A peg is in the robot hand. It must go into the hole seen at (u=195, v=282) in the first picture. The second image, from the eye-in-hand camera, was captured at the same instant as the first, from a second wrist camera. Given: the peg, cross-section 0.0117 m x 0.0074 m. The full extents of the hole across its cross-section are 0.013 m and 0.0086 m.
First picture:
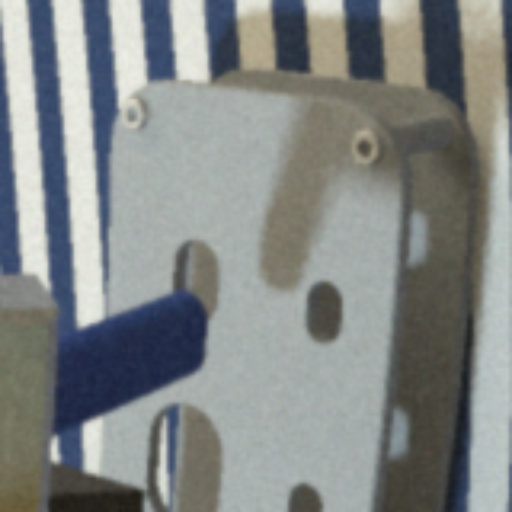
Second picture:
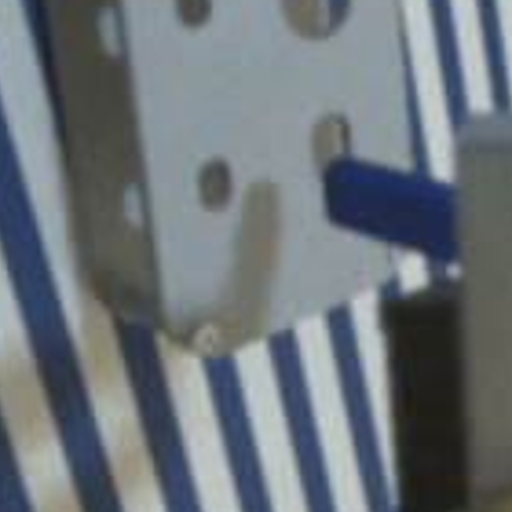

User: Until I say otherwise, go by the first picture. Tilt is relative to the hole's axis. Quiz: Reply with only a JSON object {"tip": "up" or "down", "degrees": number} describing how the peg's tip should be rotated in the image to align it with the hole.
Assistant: {"tip": "down", "degrees": 2}

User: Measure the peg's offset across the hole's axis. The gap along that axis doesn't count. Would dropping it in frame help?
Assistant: No

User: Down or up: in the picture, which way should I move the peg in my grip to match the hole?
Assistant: up

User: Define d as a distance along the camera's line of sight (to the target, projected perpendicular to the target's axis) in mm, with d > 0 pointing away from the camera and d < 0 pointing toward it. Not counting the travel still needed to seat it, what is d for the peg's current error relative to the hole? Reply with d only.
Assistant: -12.1
